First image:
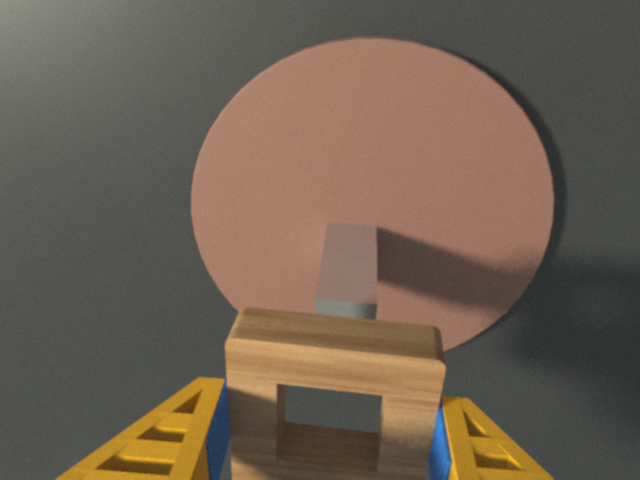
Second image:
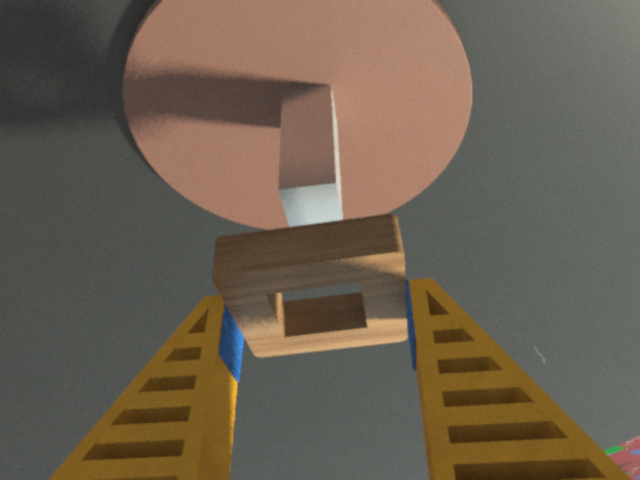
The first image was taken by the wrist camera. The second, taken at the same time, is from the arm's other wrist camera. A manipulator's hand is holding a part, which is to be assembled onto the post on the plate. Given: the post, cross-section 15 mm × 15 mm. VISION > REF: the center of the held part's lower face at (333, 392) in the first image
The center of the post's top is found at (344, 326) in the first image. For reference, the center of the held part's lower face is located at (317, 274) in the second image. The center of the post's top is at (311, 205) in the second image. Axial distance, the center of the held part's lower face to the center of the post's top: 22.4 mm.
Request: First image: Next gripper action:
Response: It's lined up and straight, so push it straight on.
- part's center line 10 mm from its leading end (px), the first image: (328, 428)
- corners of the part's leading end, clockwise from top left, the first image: (238, 304), (442, 325), (416, 468), (243, 446)
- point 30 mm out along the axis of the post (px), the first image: (337, 420)
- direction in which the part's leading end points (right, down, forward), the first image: [0.12, -0.46, 0.88]
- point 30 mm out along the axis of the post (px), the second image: (312, 302)
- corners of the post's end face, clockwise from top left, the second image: (278, 189), (336, 183), (342, 220), (289, 226)
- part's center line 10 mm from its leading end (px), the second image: (319, 311)
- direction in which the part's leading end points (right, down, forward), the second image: [-0.05, -0.79, 0.61]
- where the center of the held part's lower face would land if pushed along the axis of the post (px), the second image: (316, 205)
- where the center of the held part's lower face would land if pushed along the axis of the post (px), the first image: (339, 326)
